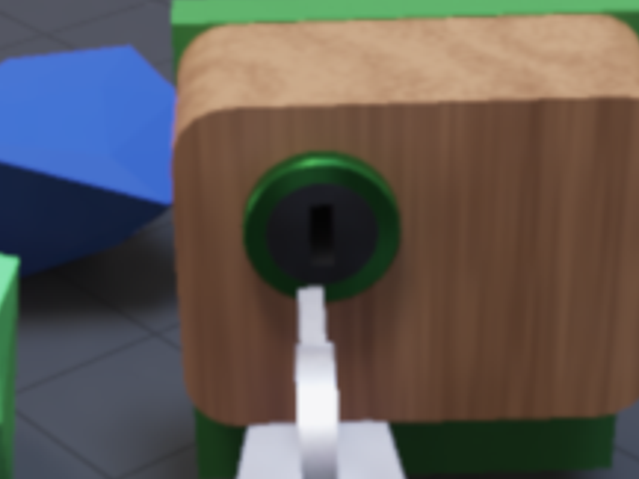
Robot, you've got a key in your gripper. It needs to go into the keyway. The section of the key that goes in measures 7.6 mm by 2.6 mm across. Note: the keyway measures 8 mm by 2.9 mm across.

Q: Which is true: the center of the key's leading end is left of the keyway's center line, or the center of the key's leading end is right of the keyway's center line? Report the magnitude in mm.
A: left, 1.8 mm
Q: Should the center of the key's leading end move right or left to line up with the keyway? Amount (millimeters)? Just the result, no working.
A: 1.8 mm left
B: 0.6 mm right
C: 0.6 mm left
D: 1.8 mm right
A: D
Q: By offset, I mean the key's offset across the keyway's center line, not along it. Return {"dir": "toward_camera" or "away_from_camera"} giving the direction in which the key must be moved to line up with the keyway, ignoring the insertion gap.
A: {"dir": "toward_camera"}
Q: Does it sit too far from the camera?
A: Yes.
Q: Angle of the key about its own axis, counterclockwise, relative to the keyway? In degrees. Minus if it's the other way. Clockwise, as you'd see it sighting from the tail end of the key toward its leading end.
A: 0.3
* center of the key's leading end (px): (310, 305)
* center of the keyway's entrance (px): (321, 234)
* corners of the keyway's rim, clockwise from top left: (309, 204), (333, 204), (334, 263), (310, 264)
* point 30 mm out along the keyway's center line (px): (329, 361)
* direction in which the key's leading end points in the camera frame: [-0.01, -0.59, 0.81]
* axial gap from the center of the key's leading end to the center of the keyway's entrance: 14.0 mm
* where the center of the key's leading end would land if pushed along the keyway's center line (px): (308, 249)
